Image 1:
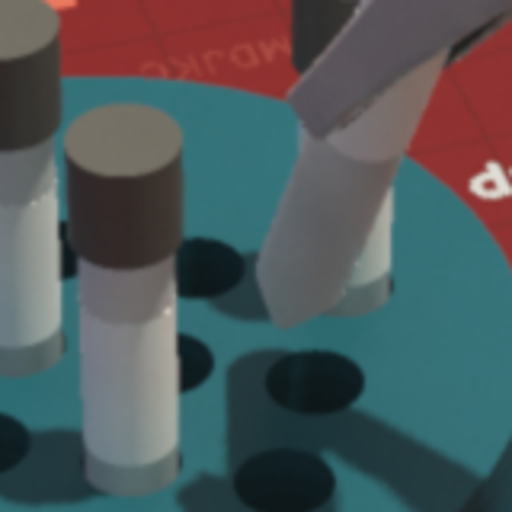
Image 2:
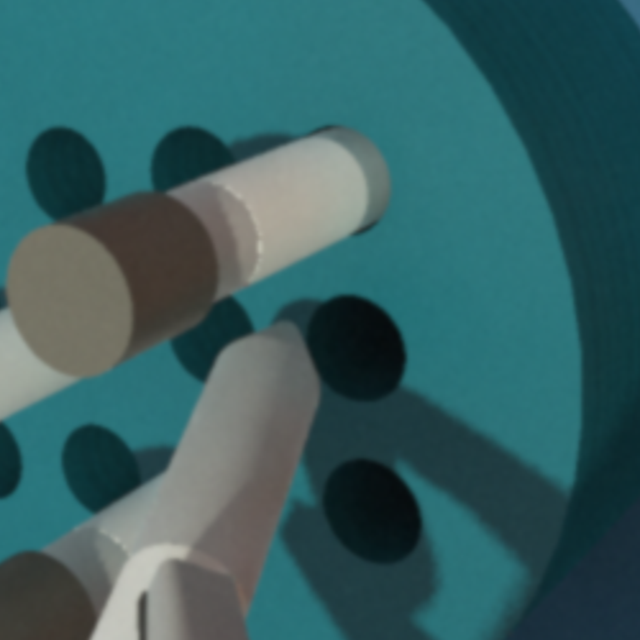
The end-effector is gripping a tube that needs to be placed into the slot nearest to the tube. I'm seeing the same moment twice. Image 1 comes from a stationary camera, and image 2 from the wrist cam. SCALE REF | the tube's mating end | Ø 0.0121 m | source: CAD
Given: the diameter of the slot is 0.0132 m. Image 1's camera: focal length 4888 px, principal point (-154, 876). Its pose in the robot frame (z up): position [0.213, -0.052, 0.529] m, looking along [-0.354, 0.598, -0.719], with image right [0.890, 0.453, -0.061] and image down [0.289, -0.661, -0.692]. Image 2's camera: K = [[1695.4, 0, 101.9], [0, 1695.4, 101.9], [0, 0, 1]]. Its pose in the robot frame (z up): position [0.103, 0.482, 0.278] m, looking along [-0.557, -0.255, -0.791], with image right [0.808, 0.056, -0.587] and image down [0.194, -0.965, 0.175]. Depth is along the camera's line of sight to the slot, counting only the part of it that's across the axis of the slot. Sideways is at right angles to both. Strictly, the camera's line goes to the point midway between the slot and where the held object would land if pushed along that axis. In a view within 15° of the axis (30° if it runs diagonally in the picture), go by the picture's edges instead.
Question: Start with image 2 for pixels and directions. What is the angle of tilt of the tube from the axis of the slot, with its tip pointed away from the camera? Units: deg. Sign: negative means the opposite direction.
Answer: 6
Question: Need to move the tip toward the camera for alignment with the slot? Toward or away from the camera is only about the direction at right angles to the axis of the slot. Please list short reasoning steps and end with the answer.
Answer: Image 2: tip at (286, 332), slot at (355, 348)
Image 1: tip at (283, 319), slot at (314, 381)
Let g be the gap along the axis, d the offset away from image 2's camera, and s the offset downward in image 2
s ≈ -5.7 mm
In image 2 it looks 5.8 mm out along the axis: 0.55 g + 0.83 d + 0.02 s = 5.8
In image 1 it looks 8.2 mm out along the axis: 0.76 g - 0.21 d - 0.61 s = 8.2
Solving: g = 6.9 mm, d = 2.5 mm
Answer: Yes
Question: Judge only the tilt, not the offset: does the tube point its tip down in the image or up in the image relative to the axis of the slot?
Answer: Up
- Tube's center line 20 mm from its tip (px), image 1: (317, 237)
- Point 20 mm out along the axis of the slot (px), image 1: (316, 263)
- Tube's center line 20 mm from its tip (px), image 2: (247, 431)
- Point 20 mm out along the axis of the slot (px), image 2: (269, 401)
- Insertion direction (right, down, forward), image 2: [0.59, -0.17, 0.79]
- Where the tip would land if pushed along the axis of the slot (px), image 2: (315, 315)
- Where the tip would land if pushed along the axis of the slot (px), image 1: (283, 359)
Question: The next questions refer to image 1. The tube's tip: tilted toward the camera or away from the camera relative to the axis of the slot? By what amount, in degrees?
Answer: Away, 18°
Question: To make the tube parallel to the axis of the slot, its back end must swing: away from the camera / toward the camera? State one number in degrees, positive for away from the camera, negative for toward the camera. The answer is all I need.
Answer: 18
